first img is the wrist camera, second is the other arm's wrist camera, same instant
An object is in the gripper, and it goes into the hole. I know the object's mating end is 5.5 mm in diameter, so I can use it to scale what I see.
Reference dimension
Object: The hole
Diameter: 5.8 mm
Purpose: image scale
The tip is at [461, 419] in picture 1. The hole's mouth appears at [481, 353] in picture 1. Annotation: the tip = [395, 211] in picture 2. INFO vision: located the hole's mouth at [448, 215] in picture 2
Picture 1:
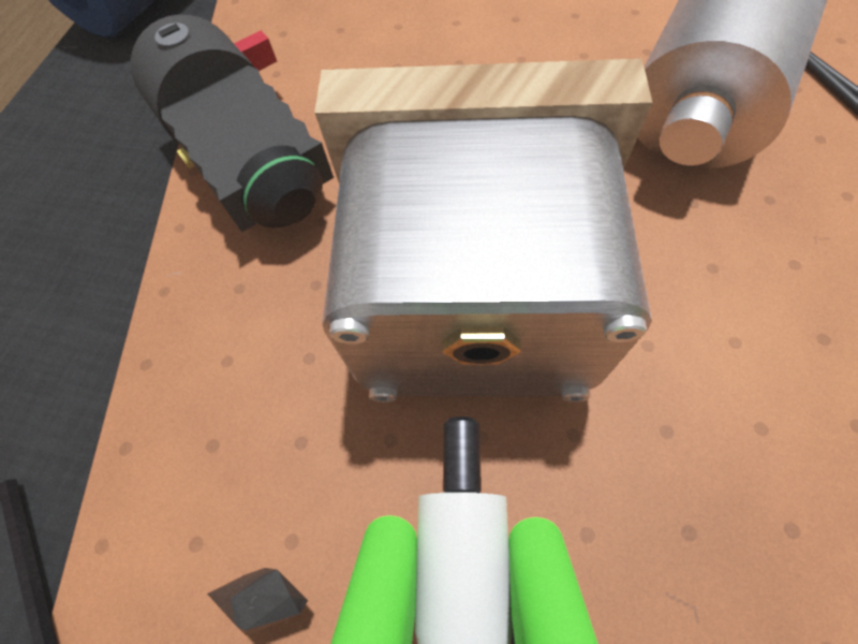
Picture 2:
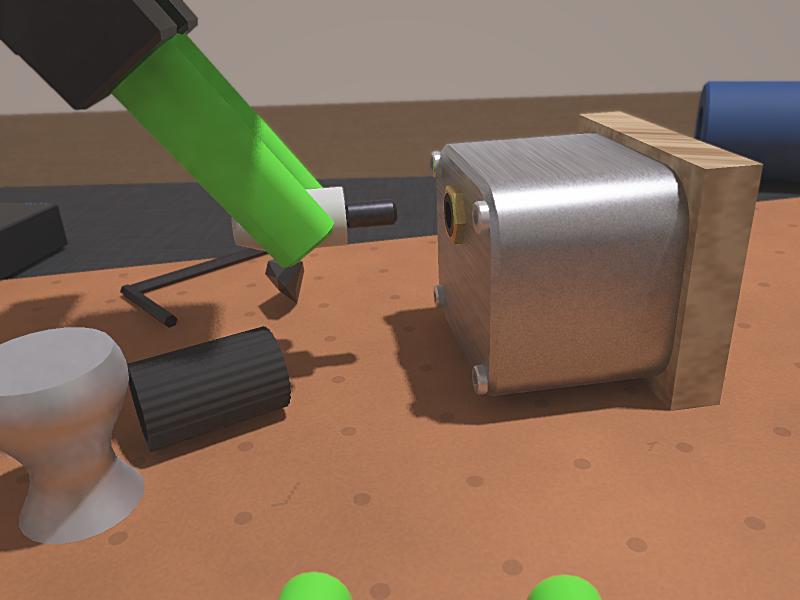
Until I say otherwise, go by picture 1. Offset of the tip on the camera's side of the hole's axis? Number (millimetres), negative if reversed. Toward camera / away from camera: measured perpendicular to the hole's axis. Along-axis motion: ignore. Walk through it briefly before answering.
Picture 1: tip at [461, 419], hole at [481, 353]
Picture 2: tip at [395, 211], hole at [448, 215]
Let g be the gap along the axis, d the offset away from picture 1's camera, and s the offset to the right in picture 1
s ≈ -3.3 mm
In picture 1 it looks 9.8 mm out along the axis: 0.93 g + 0.36 d + 0.01 s = 9.8
In picture 2 it looks -1.7 mm across the axis (down is positive): 0.96 d + 0.29 s = -1.7
Solving: g = 10.9 mm, d = -0.8 mm
Answer: 0.8
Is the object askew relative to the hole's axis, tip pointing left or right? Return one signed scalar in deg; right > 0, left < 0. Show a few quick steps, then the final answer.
Tip at [461, 419]
20 mm back along its center line: [462, 569]
If it were straight, that would be at [462, 569]
The difference has a component of 0.0 px right
At about 7.56 px/mm, that's 0.0 / 7.56 = 0.0 mm
Its back end leans asin(0.0 / 20) = 0° that way
Answer: 0
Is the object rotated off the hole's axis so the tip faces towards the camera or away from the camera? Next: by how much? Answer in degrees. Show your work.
If it were straight, the object would be seen about 77° from end-on
It's seen about 77° from end-on
Its back end leans 77 - 77 = 0°
Answer: 0°
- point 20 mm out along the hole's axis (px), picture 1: [485, 484]
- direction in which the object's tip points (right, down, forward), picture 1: [0.01, -0.91, 0.42]
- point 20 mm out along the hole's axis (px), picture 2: [354, 223]
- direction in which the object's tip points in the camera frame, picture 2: [0.99, -0.10, 0.12]
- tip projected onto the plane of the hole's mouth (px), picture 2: [445, 207]
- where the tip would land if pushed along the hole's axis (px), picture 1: [460, 352]
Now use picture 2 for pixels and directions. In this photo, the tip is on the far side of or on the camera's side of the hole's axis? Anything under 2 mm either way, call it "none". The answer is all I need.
far side
